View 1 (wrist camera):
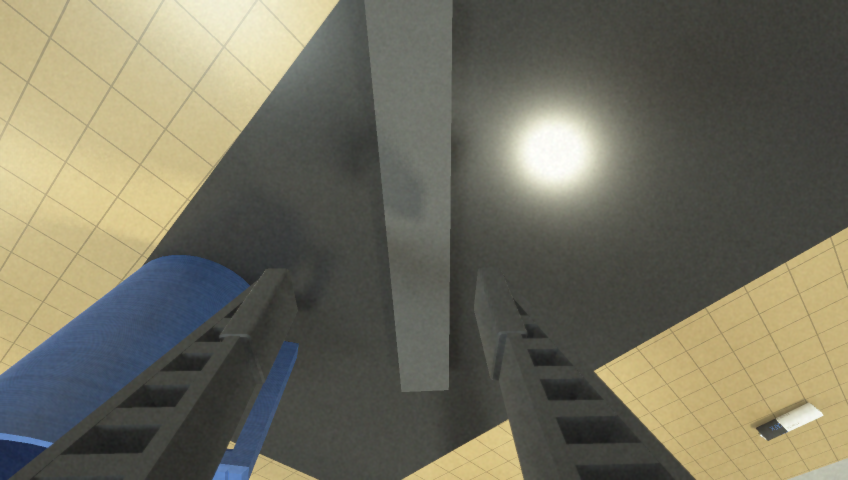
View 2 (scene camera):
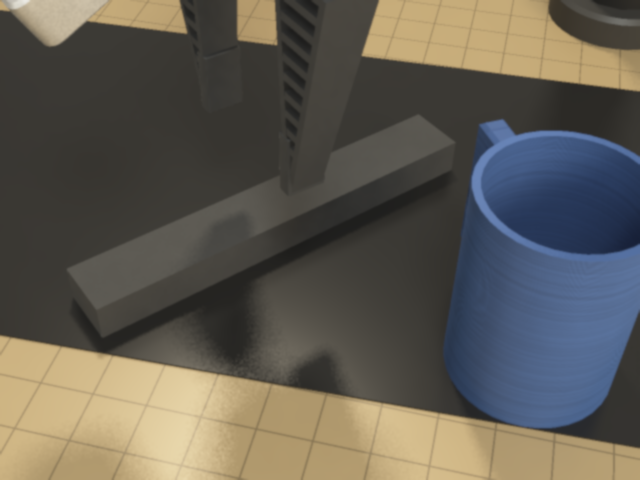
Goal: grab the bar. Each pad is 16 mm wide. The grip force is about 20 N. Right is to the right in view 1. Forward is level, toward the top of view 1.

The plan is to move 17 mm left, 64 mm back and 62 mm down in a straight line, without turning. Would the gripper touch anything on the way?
Yes.
